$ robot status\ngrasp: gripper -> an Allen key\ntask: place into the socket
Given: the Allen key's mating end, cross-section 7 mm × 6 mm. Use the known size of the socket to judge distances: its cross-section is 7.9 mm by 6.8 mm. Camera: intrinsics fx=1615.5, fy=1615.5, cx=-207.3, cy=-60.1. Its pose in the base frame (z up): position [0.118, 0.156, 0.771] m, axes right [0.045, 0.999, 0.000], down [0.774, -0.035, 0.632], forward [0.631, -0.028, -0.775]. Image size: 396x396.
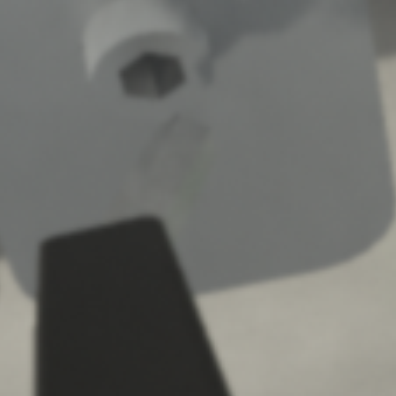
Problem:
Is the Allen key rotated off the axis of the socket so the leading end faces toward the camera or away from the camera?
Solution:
Away
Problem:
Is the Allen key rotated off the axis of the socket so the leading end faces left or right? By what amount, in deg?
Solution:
Right, 21 degrees
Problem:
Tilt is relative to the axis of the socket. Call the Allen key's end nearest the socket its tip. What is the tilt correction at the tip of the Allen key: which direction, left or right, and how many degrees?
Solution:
Left, 21°
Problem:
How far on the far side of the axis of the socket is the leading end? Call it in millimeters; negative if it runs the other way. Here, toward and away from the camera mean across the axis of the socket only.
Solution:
+2.0
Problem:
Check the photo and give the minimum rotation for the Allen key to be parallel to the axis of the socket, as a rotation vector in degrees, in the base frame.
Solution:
[-26, 14, 0]
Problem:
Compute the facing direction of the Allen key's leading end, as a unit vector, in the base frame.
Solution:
[0.23, 0.44, -0.87]
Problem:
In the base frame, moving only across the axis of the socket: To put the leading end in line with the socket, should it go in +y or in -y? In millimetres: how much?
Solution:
-y, 2.3 mm
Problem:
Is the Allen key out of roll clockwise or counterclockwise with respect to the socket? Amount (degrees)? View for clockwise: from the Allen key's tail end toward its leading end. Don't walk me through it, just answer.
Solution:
Counterclockwise, 1 degree
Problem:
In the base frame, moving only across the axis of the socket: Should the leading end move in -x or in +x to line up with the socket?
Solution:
-x
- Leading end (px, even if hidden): (186, 140)
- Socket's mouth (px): (152, 76)
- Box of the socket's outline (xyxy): [119, 52, 186, 100]
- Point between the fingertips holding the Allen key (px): (128, 308)
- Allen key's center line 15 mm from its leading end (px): (148, 214)
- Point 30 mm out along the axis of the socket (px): (206, 296)
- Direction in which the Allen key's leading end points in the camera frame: [0.45, -0.38, 0.81]
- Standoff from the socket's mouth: 8.3 mm
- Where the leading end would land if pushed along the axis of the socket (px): (172, 85)
